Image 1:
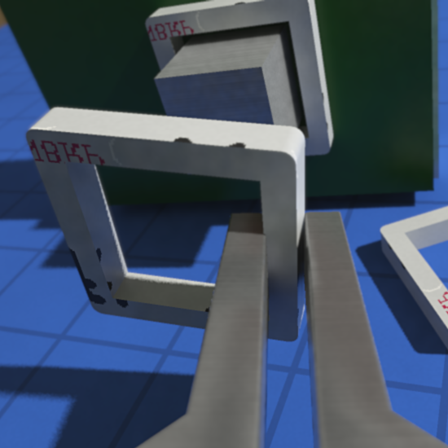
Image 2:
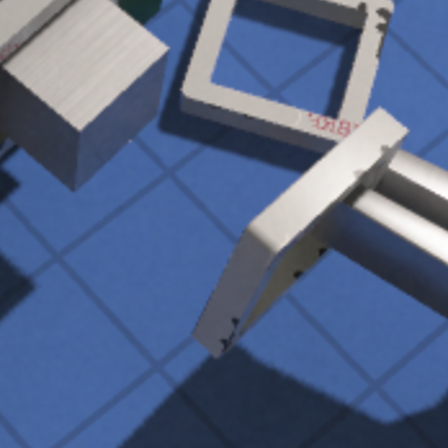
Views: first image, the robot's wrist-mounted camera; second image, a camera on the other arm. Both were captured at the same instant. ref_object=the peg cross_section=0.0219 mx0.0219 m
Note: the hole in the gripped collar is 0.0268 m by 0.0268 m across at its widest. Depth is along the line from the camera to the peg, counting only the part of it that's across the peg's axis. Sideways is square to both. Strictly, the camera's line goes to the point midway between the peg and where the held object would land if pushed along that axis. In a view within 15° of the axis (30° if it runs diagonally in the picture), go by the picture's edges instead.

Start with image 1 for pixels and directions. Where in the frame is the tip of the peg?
(221, 125)
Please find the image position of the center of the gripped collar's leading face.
(189, 221)
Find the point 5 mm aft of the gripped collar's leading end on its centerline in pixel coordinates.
(178, 242)
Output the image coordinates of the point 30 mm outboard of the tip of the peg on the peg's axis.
(169, 214)
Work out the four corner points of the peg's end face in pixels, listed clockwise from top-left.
(154, 78), (261, 66), (283, 168), (187, 174)
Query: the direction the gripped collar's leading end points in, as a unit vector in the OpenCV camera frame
[0.20, -0.65, 0.73]
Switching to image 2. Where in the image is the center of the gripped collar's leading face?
(282, 224)
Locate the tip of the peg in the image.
(120, 122)
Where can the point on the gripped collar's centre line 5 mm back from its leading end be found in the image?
(305, 243)
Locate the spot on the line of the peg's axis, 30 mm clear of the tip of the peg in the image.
(254, 233)
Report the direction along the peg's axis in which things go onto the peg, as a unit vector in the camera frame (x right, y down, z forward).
[-0.73, -0.63, 0.25]
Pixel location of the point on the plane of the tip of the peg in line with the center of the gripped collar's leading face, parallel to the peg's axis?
(138, 105)
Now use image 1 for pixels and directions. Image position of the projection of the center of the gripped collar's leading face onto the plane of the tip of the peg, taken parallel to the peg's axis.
(241, 122)
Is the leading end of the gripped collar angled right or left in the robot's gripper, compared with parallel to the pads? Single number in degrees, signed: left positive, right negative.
-12.2
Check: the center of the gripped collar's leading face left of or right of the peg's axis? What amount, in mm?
Right, 3.3 mm
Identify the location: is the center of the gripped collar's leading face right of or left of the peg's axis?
Right
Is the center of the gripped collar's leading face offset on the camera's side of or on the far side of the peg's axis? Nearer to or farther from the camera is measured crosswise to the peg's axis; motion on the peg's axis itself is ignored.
Camera's side
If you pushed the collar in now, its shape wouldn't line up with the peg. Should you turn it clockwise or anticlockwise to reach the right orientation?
Turn it anticlockwise.
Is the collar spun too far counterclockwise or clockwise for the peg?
Clockwise
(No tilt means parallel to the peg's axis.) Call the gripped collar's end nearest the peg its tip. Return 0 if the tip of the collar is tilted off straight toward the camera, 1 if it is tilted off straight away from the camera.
0
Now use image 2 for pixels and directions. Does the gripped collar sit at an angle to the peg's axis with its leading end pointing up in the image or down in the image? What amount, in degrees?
Up, 1.4 degrees
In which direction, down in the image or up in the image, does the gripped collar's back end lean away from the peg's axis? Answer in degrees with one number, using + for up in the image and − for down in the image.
-1.4
